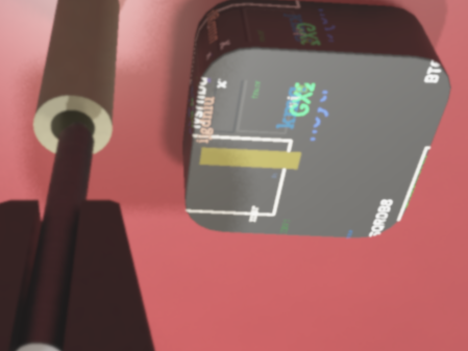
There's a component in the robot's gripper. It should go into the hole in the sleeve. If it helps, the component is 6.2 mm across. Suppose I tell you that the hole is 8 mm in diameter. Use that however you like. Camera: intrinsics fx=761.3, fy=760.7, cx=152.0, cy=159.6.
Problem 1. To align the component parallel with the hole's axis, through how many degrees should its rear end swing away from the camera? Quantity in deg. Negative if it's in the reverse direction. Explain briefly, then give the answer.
Leading end at (78, 127)
30 mm back along its center line: (57, 254)
If it were straight, that would be at (63, 256)
The difference has a component of 1.3 px nearer to the camera
At about 4.73 px/mm, that's 1.3 / 4.73 = 0.3 mm
Its rear end leans asin(0.3 / 30) = 1° that way, so its leading end points further from the camera
So: +1
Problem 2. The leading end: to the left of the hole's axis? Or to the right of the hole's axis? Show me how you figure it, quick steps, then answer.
Leading end at (78, 127), hole at (72, 127)
Gap along the axis ≈ 2.9 mm
Pushed straight in, it lands at (79, 117)
Its miss has a component of 5.7 px to the right
Scale that way ≈ 5.68 px/mm
Offset = 5.7 / 5.68 = 1.0 mm
So: Right
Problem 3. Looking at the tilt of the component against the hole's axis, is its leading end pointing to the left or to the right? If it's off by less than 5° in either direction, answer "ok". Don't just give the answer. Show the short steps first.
Leading end at (78, 127)
30 mm back along its center line: (57, 254)
If it were straight, that would be at (63, 256)
The difference has a component of 6.0 px to the left
At about 7.03 px/mm, that's 6.0 / 7.03 = 0.9 mm
Its rear end leans asin(0.9 / 30) = 2° that way, so its leading end points to the right
So: ok
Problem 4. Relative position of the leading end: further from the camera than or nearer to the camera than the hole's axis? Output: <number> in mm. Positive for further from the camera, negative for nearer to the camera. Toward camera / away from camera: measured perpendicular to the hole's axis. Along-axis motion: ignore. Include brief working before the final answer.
Leading end at (78, 127), hole at (72, 127)
Gap along the axis ≈ 2.9 mm
Pushed straight in, it lands at (79, 117)
Its miss has a component of 10.9 px nearer to the camera
Scale that way ≈ 4.45 px/mm
Offset = 10.9 / 4.45 = 2.4 mm
So: -2.4
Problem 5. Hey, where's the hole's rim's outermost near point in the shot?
(74, 109)
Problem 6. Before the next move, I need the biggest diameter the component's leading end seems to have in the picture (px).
16
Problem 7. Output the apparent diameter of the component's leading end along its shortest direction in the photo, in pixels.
13
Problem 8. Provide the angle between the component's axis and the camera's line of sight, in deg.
38
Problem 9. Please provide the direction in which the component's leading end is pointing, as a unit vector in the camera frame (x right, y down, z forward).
[0.03, -0.64, 0.77]
